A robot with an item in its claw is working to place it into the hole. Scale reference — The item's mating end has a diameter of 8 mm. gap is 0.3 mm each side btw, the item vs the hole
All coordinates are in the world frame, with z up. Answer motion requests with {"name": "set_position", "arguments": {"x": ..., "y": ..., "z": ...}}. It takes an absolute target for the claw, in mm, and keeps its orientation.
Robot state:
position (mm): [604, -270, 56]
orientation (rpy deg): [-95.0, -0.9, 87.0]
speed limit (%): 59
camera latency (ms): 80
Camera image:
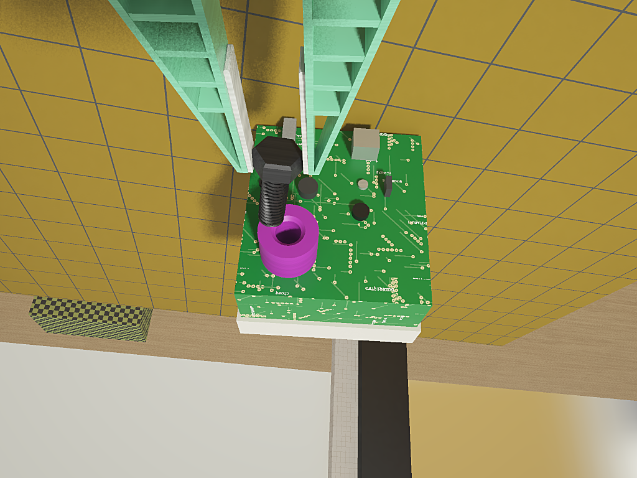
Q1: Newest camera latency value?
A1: 80 ms
